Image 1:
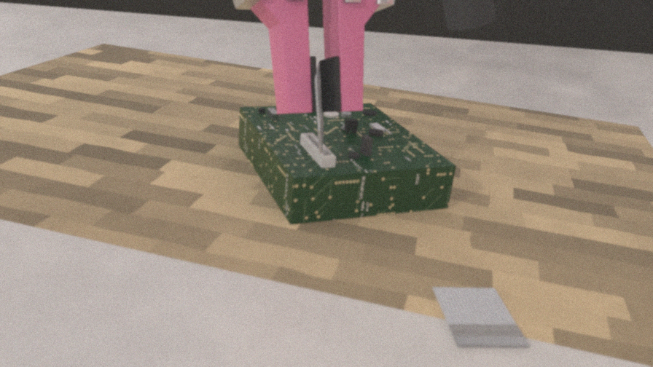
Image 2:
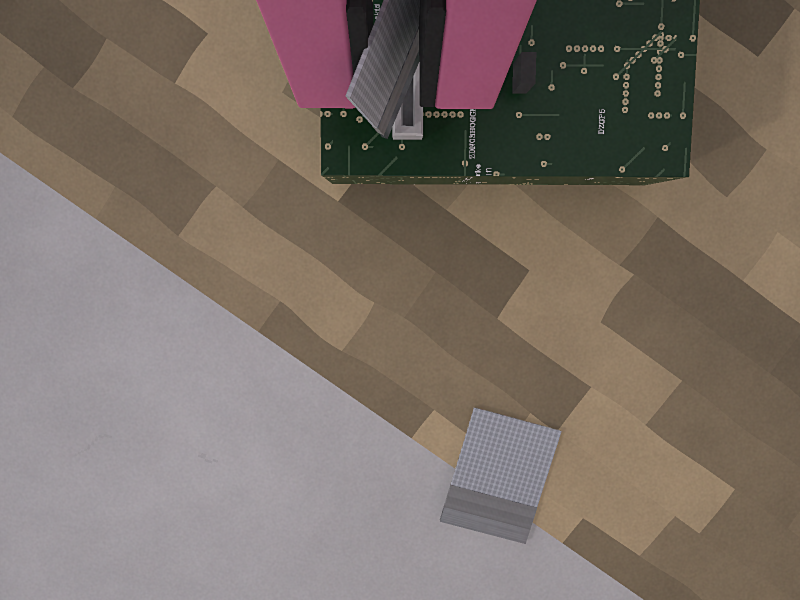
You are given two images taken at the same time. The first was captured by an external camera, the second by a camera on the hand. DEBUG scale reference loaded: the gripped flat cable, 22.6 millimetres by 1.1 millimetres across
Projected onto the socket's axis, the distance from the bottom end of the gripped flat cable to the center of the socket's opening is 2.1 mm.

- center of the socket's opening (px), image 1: (317, 143)
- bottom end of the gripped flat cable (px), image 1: (321, 142)
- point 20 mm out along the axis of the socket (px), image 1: (321, 98)
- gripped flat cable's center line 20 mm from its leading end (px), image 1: (318, 96)
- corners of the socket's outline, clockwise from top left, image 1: (306, 134), (310, 134), (330, 154), (325, 154)
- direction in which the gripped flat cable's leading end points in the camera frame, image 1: [0.05, 0.89, 0.45]
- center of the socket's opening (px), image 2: (408, 60)
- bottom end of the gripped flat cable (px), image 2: (408, 80)
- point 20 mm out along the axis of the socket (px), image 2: (411, 22)
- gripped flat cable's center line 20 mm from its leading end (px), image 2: (392, 43)
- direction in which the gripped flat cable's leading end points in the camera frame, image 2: [0.14, -0.10, 0.99]
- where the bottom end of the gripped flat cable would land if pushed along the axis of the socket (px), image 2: (408, 83)
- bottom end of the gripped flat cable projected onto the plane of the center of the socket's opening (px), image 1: (321, 147)
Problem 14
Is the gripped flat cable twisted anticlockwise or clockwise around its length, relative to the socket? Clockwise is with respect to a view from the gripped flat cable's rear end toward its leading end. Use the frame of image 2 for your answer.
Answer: clockwise
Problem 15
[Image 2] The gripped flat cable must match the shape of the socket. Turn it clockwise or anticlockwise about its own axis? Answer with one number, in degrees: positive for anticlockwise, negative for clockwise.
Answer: 23
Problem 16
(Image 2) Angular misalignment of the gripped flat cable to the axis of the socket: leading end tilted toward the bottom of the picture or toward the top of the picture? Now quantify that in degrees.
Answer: down, 1°
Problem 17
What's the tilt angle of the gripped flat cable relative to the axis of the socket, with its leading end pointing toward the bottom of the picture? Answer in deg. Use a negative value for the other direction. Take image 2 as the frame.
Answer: 1
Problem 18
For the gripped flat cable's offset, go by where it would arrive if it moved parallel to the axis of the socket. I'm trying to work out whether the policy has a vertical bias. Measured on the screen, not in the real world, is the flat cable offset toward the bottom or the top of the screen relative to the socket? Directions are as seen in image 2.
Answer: Bottom
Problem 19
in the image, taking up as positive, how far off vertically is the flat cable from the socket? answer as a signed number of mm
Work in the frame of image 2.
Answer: -4.0 mm
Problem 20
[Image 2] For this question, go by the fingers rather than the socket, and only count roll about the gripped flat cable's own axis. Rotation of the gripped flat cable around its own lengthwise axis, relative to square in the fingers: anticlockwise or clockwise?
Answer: clockwise
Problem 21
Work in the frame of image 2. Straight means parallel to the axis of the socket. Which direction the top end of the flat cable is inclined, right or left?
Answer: It is inclined to the left.
